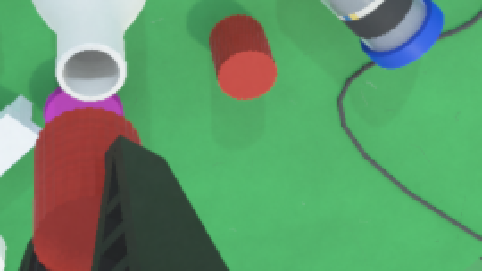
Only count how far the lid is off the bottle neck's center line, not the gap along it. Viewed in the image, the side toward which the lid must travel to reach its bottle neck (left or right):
Right
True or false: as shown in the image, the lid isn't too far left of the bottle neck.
False
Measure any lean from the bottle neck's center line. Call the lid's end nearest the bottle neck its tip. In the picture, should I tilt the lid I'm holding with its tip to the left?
No
